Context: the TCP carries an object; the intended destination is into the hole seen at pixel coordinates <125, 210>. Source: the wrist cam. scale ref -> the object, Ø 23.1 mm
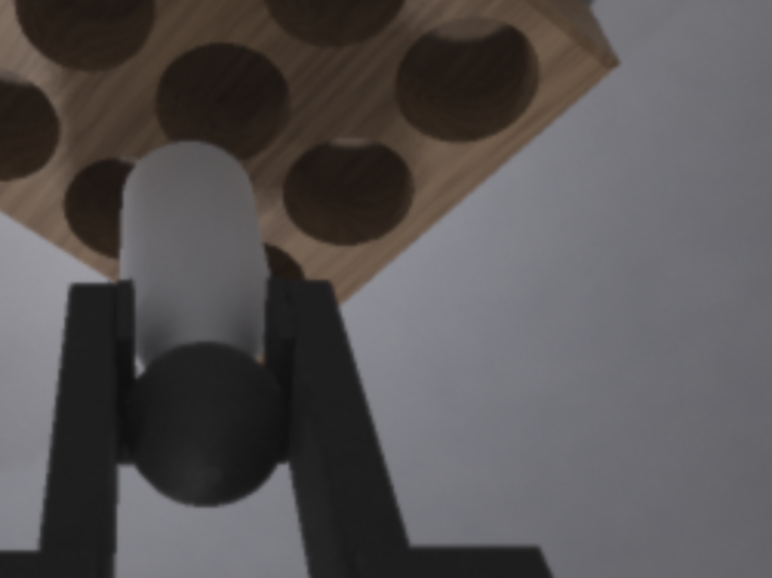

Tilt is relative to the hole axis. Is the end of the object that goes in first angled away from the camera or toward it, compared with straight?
away
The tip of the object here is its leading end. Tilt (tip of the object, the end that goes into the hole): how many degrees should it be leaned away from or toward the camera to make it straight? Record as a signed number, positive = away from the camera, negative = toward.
-8.9°
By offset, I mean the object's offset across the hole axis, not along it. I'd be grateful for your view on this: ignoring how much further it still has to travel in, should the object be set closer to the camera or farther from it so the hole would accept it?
farther
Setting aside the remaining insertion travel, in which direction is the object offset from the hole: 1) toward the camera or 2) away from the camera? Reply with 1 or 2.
1
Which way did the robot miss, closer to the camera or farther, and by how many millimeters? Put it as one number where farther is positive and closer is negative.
-12.8 mm
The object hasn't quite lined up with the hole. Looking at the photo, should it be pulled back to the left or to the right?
It should be pulled back to the left.
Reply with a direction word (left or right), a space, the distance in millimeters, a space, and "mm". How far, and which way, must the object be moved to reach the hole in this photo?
left 11.0 mm
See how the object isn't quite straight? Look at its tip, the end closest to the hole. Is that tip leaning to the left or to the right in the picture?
Left
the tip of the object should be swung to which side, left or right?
right
